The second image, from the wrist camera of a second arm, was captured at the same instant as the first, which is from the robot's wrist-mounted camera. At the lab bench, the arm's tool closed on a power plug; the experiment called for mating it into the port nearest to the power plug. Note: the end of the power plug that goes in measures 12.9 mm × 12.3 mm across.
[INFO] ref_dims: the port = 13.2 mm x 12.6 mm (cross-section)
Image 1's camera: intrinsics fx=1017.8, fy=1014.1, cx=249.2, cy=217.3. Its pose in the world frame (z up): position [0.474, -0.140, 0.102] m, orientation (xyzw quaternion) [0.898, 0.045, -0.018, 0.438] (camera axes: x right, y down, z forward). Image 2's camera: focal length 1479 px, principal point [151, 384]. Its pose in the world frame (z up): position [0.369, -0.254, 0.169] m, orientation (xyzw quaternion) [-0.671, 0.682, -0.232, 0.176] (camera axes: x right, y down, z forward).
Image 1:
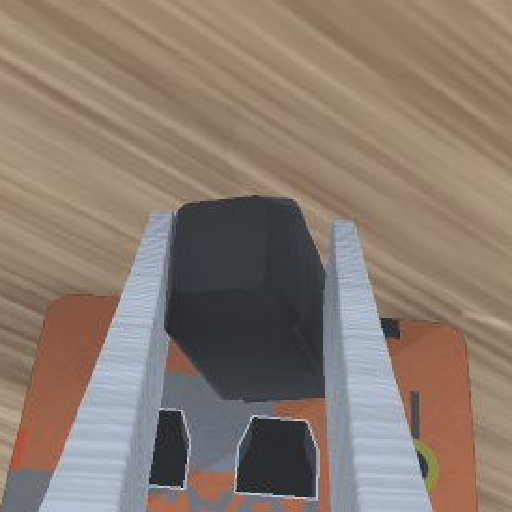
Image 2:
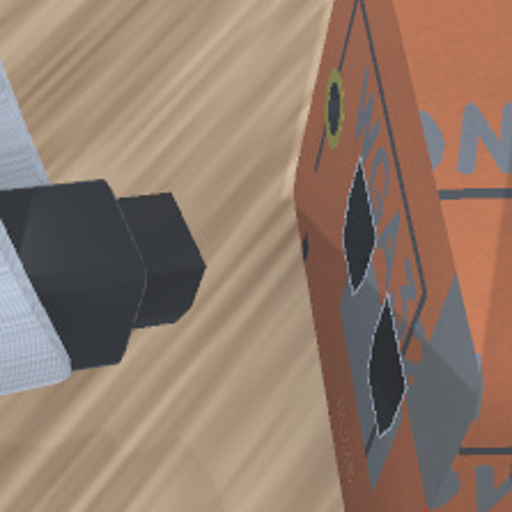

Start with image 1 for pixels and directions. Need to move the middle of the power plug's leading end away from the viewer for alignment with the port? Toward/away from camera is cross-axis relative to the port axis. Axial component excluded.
No
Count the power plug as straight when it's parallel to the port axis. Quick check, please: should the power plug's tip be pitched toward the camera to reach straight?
Yes
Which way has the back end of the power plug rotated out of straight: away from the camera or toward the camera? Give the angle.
Toward the camera, 10°
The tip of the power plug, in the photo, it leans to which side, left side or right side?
right
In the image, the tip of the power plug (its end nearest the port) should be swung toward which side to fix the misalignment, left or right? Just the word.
left
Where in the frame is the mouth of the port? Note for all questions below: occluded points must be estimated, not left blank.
[277, 456]
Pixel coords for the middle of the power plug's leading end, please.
[286, 359]
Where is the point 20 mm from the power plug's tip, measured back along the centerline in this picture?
[254, 303]
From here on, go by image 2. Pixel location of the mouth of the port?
[357, 232]
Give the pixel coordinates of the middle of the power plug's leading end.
[178, 263]
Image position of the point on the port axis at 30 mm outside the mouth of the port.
[114, 235]
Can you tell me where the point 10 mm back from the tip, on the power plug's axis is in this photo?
[103, 273]
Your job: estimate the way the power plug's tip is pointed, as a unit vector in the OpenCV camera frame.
[0.92, -0.15, 0.36]
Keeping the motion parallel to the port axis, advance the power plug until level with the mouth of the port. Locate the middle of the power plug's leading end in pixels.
[350, 261]
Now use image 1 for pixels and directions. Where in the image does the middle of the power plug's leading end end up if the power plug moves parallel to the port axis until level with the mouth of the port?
[278, 426]
